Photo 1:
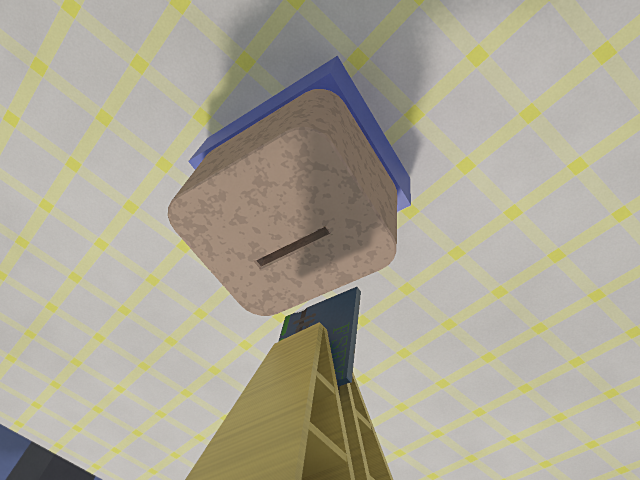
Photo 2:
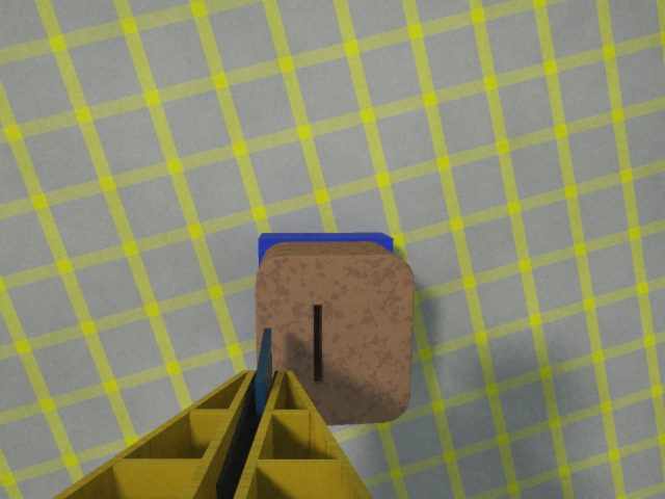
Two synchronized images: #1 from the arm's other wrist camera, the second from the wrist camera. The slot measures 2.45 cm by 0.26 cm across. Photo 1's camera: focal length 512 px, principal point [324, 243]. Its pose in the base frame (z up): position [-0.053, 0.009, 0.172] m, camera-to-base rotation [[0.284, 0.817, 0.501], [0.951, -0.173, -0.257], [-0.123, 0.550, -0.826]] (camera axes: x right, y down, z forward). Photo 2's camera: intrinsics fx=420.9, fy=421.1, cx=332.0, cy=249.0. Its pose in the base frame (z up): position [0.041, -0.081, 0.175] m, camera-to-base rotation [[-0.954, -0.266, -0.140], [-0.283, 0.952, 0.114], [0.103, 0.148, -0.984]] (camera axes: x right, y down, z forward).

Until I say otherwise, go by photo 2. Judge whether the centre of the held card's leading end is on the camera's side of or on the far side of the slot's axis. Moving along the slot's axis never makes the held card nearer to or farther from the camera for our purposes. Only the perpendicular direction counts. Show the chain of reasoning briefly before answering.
Photo 2: leading end at [268, 369], slot at [318, 344]
Photo 1: leading end at [322, 304], slot at [291, 248]
Let g be the gap along the axis, d the offset away from photo 2's camera, and s the offset to the right in photo 2
s ≈ -14.6 mm
In photo 2 it looks 3.9 mm out along the axis: 0.37 g + 0.92 d + 0.14 s = 3.9
In photo 1 it looks 12.2 mm out along the axis: 0.58 g - 0.63 d - 0.51 s = 12.2
Solving: g = 10.6 mm, d = 2.2 mm
=> far side
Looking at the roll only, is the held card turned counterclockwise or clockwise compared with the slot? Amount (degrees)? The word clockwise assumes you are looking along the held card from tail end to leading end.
0°
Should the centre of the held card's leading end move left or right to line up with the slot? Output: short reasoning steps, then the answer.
Leading end at [268, 369], slot at [318, 344]
Gap along the axis ≈ 10.5 mm
Pushed straight in, it lands at [270, 354]
Its miss has a component of 48.4 px left
Scale that way ≈ 3.31 px/mm
Offset = 48.4 / 3.31 = 14.6 mm
=> right
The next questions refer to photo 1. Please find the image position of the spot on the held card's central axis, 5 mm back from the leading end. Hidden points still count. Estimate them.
[319, 315]
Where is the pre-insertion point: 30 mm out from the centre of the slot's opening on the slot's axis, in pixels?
[269, 318]
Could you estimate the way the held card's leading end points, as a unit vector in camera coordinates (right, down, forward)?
[0.12, -0.55, 0.83]
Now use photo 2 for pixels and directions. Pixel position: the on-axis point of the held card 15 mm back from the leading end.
[265, 395]
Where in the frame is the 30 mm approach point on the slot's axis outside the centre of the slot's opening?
[327, 391]
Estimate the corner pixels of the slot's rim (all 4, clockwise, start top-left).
[314, 305], [322, 305], [322, 382], [314, 382]
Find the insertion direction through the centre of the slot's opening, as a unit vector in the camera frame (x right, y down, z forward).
[-0.10, -0.15, 0.98]
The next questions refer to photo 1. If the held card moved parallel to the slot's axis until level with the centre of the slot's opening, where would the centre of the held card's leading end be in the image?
[326, 281]
